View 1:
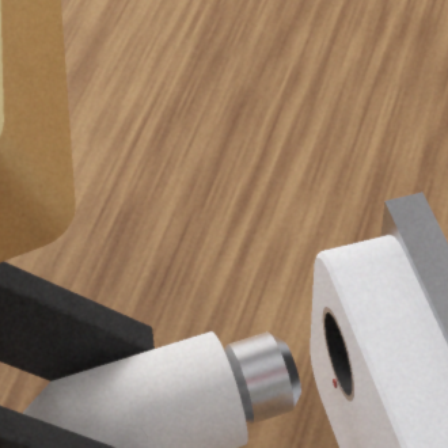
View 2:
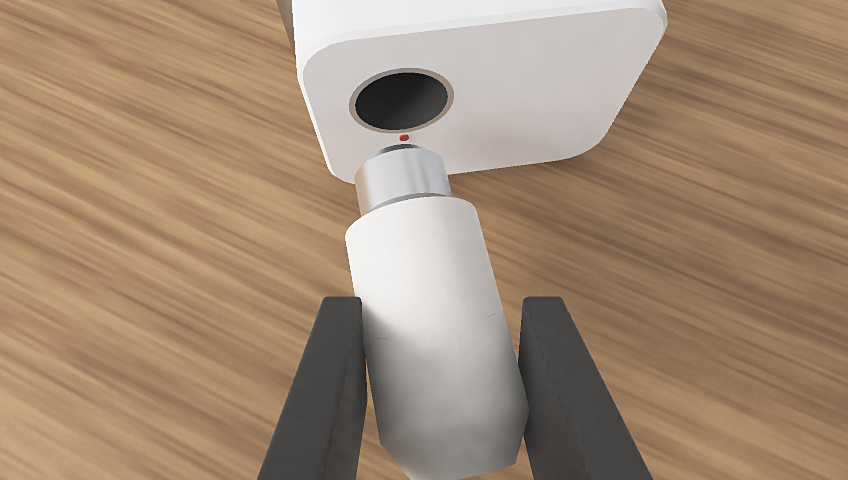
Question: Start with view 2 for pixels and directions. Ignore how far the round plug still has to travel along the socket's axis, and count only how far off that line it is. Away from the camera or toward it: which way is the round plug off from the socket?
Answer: away

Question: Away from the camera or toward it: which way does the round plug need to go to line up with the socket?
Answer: toward

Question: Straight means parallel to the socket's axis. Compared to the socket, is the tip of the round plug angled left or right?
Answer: Left.

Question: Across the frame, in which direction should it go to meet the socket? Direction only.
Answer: right
